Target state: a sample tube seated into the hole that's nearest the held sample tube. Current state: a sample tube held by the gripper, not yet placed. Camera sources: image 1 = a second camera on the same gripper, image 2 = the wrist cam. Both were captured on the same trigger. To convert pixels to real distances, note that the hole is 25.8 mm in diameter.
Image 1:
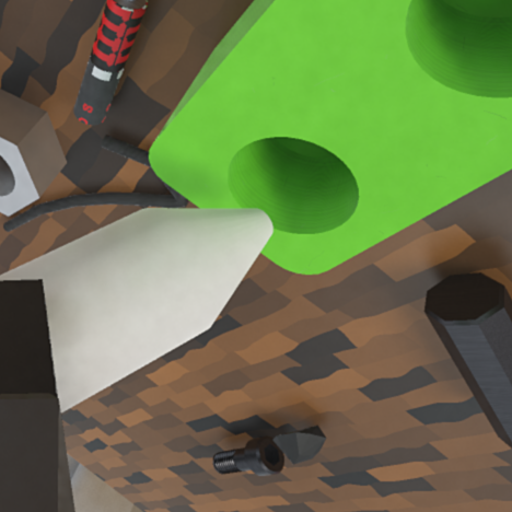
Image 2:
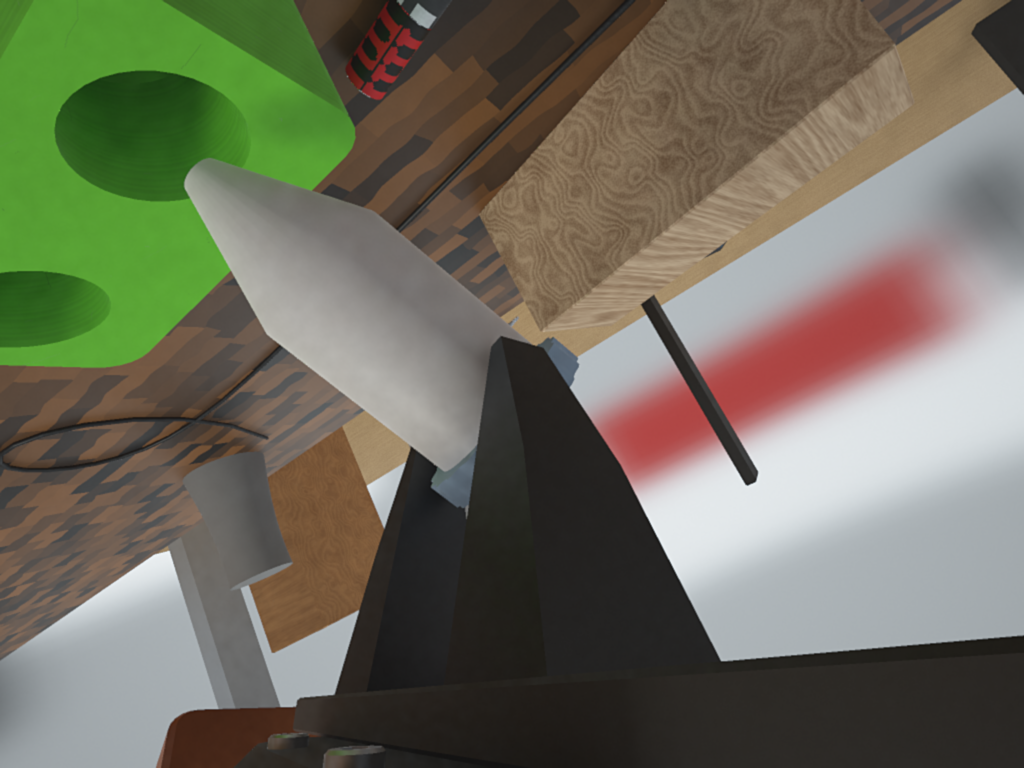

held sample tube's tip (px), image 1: (261, 222)
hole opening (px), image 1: (289, 188)
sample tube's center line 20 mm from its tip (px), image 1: (181, 263)
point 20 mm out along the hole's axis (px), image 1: (263, 256)
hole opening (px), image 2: (162, 144)
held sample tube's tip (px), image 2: (201, 175)
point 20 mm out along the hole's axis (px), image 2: (201, 249)
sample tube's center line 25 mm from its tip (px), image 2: (336, 284)
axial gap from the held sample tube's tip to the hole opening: 8.9 mm
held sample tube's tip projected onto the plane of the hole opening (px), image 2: (183, 129)
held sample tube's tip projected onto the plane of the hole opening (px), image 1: (272, 194)

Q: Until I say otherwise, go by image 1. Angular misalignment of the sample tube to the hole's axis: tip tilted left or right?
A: right

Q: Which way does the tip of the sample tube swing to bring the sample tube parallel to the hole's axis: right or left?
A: left

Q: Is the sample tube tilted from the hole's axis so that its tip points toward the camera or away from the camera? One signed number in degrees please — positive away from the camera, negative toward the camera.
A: -2

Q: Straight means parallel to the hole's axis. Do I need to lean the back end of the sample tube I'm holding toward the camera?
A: Yes.

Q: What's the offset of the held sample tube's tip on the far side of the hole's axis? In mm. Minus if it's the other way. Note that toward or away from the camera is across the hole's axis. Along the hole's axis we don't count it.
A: 3.2
